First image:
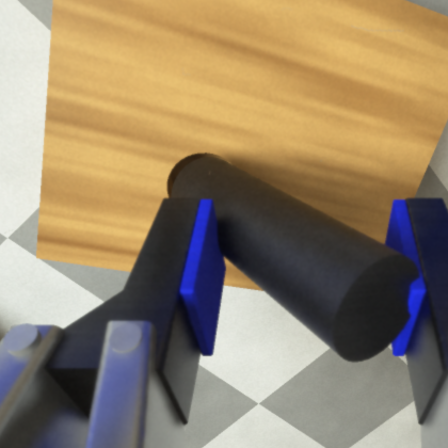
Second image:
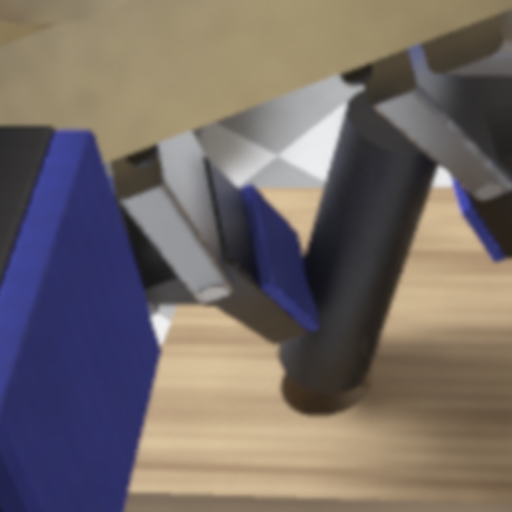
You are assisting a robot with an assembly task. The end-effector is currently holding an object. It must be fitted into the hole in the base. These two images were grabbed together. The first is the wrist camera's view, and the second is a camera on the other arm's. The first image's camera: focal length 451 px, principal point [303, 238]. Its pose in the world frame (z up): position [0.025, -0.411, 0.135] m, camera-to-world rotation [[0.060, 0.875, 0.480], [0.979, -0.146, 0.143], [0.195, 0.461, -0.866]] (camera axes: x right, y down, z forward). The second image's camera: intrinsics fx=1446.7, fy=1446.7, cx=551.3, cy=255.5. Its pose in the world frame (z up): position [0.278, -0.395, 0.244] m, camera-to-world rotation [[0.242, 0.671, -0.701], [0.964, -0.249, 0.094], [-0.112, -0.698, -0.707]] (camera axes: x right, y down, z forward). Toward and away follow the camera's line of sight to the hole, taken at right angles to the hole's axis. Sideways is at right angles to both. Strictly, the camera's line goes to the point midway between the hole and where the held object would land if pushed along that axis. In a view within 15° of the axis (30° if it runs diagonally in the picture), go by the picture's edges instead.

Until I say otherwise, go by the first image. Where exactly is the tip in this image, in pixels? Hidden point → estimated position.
[207, 193]
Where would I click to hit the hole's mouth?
[205, 188]
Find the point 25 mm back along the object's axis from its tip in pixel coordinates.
[256, 226]
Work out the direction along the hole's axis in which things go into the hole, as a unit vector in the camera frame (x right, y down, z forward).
[-0.19, -0.46, 0.87]
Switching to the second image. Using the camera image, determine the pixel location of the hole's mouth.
[327, 379]
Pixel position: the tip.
[324, 358]
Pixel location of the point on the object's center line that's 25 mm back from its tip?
[351, 271]
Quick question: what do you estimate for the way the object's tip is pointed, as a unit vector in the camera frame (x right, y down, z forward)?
[-0.31, 0.73, 0.61]
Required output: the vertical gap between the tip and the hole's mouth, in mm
5.5 mm
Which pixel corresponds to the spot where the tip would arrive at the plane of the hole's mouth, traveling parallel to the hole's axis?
[329, 375]
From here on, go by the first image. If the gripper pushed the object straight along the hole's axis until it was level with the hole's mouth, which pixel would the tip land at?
[206, 185]
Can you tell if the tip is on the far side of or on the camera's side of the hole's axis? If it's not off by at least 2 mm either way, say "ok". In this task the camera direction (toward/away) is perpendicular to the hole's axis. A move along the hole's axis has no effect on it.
ok
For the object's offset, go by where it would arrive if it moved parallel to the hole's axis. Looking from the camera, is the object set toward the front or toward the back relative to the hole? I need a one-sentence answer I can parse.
It is set toward the front.
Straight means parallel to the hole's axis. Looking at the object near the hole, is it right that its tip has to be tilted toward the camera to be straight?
Yes
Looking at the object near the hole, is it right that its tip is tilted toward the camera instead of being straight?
No
